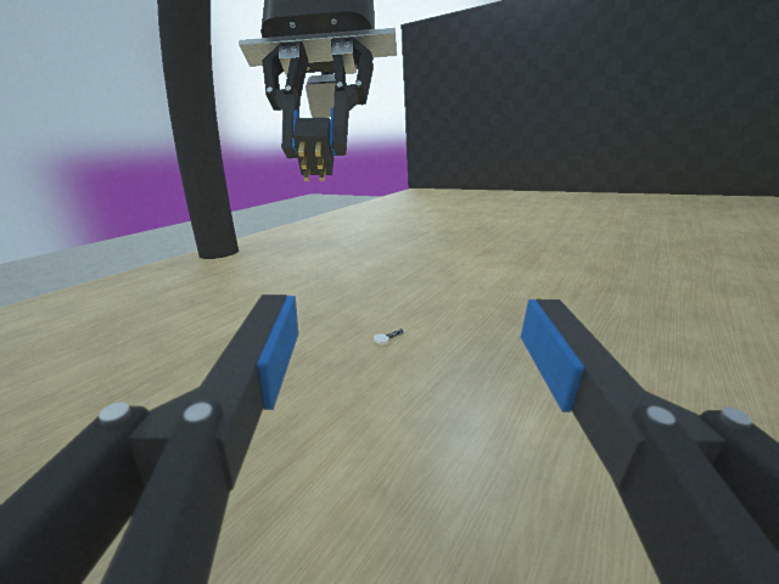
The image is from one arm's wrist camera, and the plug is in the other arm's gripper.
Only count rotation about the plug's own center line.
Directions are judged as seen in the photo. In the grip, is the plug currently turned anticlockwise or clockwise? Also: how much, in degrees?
clockwise, 6 degrees
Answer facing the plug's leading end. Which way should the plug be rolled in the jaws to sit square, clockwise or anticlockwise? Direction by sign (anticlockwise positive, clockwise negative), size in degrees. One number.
+6
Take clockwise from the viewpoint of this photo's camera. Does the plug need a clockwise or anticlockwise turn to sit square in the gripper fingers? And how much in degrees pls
anticlockwise, 6 degrees
